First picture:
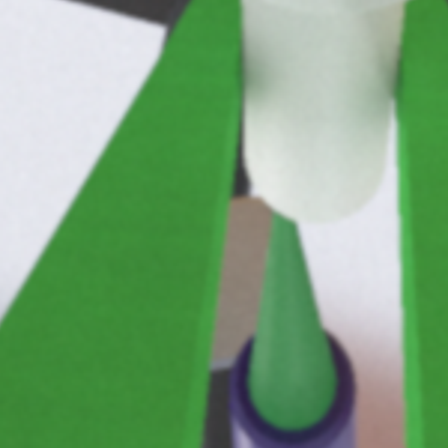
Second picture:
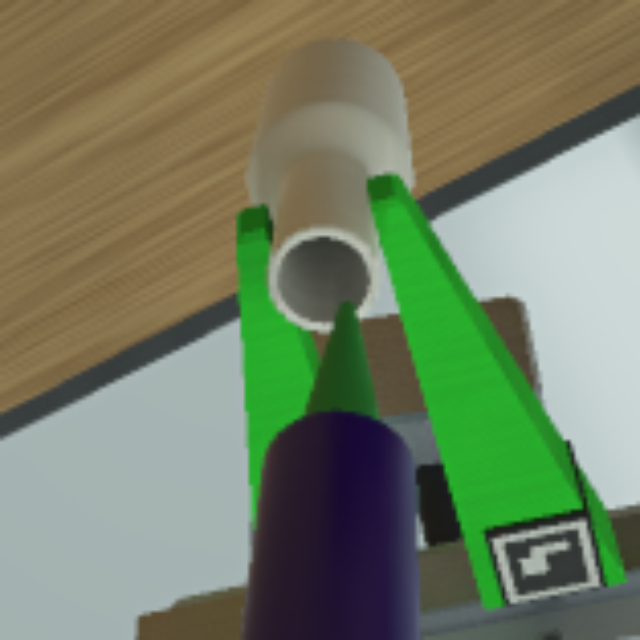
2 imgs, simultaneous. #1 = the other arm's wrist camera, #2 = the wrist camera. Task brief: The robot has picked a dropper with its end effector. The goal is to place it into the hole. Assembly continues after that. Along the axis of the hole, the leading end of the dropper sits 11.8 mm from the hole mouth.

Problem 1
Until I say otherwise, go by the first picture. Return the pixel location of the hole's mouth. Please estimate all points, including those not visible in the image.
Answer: [315, 152]
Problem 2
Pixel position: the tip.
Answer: [283, 206]
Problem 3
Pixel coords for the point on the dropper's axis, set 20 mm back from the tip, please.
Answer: [289, 312]
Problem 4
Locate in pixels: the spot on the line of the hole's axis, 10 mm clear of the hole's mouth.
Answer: [313, 201]
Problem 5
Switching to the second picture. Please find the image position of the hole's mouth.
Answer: [323, 280]
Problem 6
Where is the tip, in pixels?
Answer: [347, 308]
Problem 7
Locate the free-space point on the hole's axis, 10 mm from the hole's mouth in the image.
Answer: [321, 309]
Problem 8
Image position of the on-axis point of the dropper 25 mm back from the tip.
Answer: [341, 419]
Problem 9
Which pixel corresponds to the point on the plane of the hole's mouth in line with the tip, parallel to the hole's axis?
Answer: [348, 274]
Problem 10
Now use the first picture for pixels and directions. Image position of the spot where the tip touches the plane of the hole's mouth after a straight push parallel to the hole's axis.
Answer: [284, 150]
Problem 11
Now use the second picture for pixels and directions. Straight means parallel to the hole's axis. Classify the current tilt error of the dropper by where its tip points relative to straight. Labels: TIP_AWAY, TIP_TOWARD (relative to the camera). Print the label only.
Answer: TIP_TOWARD
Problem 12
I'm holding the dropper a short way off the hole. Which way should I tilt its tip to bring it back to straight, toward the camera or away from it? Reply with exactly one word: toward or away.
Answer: away
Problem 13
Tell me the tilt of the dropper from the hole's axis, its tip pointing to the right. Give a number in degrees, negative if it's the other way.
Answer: 0.7
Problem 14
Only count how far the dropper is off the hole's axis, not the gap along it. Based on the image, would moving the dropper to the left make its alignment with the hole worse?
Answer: No
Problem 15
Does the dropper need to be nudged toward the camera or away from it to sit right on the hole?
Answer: Away from it
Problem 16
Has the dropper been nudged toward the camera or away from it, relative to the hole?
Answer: Toward it
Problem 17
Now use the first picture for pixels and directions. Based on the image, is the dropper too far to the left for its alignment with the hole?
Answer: Yes
